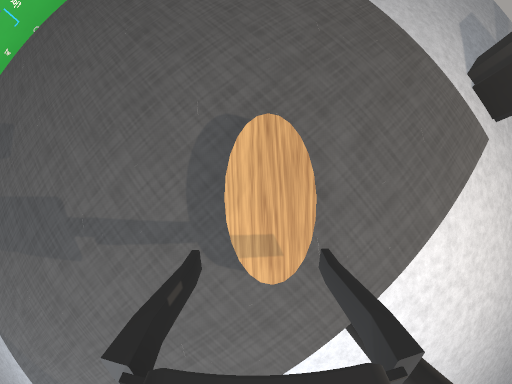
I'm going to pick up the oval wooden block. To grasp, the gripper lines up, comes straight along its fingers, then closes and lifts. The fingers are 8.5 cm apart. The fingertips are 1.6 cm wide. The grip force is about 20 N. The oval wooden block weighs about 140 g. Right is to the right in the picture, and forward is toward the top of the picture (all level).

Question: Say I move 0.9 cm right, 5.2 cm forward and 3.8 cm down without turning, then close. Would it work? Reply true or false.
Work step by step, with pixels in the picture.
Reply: Open fingertips: (220, 191) and (317, 190)
Their height above the table: 1.3 cm
Way in: clear.
The fingers overlap it by 1.9 cm from their tips.
Width at the pads: 7.4 cm
Once gripped, the pads press on it head-on.
Weight: about 140 g
Center of mass: (269, 198)
The pads can hold that.
Answer: true
